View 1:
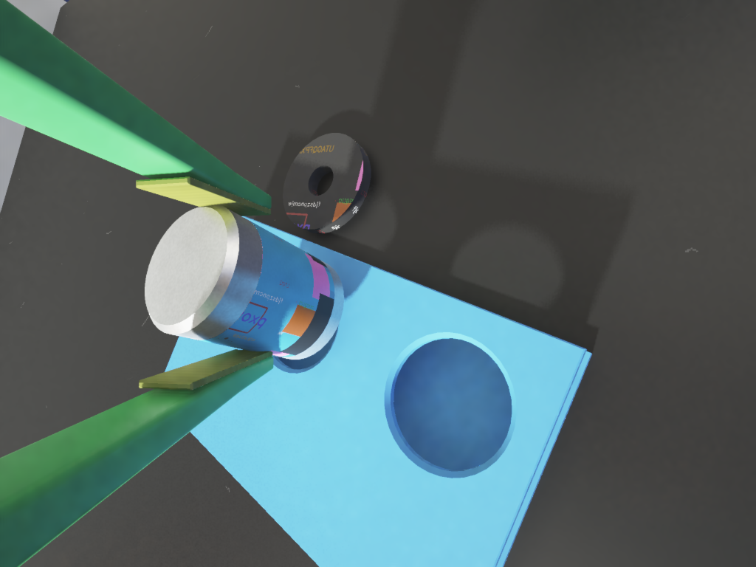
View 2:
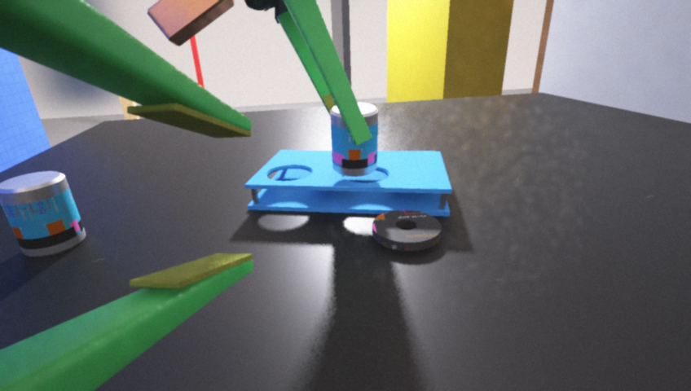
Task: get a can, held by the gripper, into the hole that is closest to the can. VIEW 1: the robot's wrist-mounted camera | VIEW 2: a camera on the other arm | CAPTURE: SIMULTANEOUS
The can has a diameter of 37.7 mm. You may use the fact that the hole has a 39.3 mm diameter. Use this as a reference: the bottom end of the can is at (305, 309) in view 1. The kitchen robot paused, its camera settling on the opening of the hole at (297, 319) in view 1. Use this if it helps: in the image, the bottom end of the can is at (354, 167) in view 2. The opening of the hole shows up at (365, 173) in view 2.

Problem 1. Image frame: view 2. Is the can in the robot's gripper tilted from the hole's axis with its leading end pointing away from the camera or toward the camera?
Away
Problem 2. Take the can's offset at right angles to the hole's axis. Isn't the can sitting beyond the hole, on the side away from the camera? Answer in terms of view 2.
No
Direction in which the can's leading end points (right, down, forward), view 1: [0.50, 0.29, 0.81]
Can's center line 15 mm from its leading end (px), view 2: (354, 151)
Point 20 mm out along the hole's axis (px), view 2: (365, 151)
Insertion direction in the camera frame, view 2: [0.03, 0.92, 0.40]
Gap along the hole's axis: 7.3 mm
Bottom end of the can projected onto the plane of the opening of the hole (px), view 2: (355, 176)
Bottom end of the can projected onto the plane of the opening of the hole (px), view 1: (317, 312)
